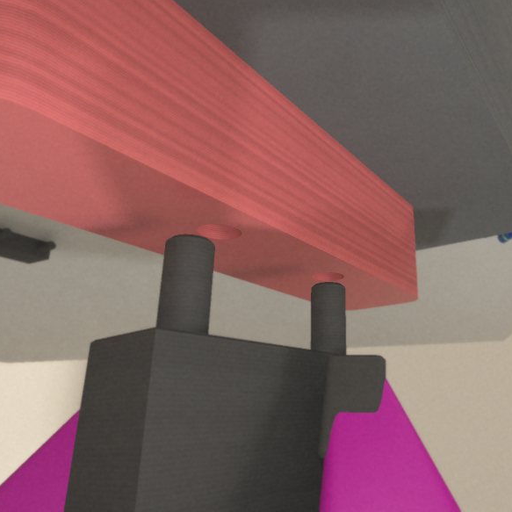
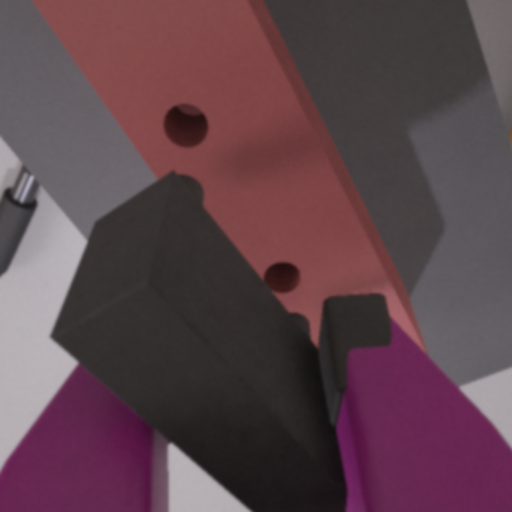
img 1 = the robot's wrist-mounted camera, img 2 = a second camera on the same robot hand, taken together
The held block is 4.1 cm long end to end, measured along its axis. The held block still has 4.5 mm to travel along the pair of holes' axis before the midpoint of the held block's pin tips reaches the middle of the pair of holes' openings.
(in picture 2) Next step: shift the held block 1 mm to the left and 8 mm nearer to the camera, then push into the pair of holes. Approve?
Not yet. Roll the held block 5° clockwise, as seen from its tail end. Then make that move, and push it straight in.
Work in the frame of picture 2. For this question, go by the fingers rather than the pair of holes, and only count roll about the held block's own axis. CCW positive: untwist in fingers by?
-32°
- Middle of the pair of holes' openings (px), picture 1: (281,257)
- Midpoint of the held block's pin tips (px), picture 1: (270,266)
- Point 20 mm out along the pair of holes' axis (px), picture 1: (278,360)
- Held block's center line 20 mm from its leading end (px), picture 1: (265,381)
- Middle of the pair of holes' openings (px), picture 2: (238,208)
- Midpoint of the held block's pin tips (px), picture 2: (241,263)
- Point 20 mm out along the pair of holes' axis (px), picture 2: (236,271)
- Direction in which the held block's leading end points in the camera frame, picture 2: [-0.02, -0.62, 0.78]
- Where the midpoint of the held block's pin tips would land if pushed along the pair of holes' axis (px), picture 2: (242,250)
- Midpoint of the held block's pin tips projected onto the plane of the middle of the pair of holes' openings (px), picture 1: (271,243)
